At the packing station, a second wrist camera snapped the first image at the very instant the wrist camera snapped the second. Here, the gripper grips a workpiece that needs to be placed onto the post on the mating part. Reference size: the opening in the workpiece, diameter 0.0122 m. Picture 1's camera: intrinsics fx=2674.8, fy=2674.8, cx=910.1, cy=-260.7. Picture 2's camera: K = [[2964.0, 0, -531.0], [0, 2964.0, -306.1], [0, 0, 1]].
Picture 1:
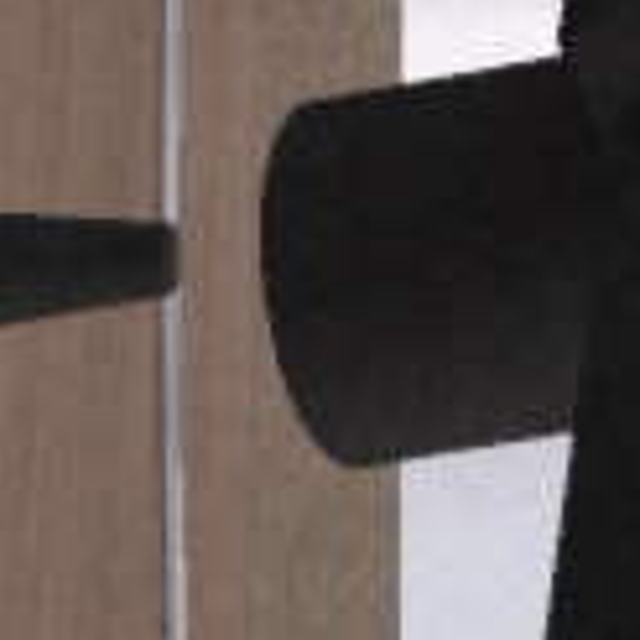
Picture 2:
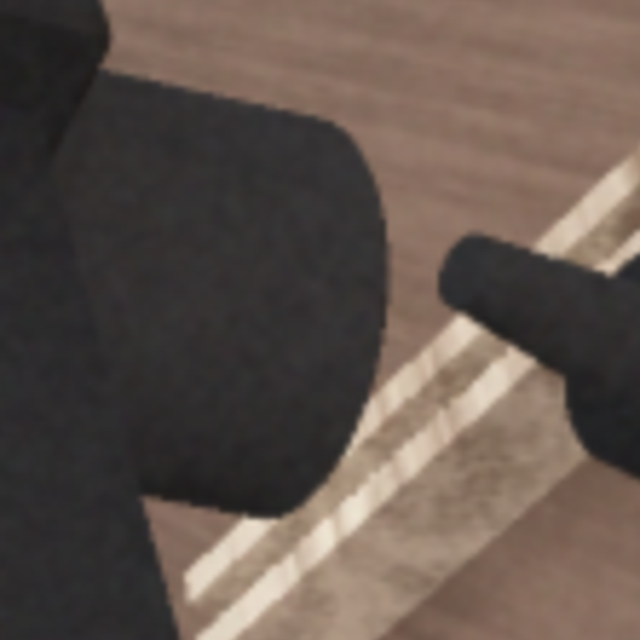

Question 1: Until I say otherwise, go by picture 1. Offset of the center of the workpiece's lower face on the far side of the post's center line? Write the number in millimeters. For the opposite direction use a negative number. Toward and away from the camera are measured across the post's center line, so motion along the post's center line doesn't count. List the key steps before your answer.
Picture 1: leading end at (330, 283), post at (171, 258)
Picture 2: leading end at (290, 317), post at (464, 270)
Let g be the gap along the axis, d the offset away from picture 1's camera, and s the offset downward in picture 1
s ≈ 1.5 mm
In picture 1 it looks 6.5 mm out along the axis: 0.97 g + 0.23 d = 6.5
In picture 2 it looks 4.5 mm across the axis (down is positive): -0.96 d - 0.27 s = 4.5
Solving: g = 7.9 mm, d = -5.1 mm
Final answer: -5.1

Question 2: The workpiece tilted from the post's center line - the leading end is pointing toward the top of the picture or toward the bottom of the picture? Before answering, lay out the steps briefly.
Leading end at (330, 283)
10 mm back along its center line: (556, 243)
If it were straight, that would be at (566, 268)
The difference has a component of 26.0 px toward the top of the picture
At about 24.03 px/mm, that's 26.0 / 24.03 = 1.1 mm
Its back end leans asin(1.1 / 10) = 6° that way, so its leading end points toward the bottom of the picture
Final answer: Down

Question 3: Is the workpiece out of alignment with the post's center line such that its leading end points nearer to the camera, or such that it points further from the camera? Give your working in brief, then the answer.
If it were straight, the workpiece would be seen about 80° from end-on
It's seen about 70° from end-on
Its back end leans 80 - 70 = 10° nearer to the camera, so its leading end points further from the camera
Final answer: Further

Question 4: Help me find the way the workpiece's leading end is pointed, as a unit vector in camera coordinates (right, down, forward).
[-0.97, 0.19, 0.11]

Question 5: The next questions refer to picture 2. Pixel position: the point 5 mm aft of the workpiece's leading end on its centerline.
(170, 291)

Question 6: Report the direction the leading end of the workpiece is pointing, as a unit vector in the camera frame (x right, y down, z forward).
[0.96, 0.23, 0.15]

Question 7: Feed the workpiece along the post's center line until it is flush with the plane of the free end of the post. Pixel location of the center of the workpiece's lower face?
(456, 391)

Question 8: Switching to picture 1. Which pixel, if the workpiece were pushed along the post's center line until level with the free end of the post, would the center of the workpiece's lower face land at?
(143, 295)

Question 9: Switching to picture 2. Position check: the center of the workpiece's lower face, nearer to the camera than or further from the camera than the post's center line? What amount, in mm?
2.7 mm nearer

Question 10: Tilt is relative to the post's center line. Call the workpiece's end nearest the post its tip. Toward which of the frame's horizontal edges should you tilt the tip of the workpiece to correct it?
Toward the bottom edge

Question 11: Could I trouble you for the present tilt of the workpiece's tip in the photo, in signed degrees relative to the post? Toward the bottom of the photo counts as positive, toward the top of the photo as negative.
-11°
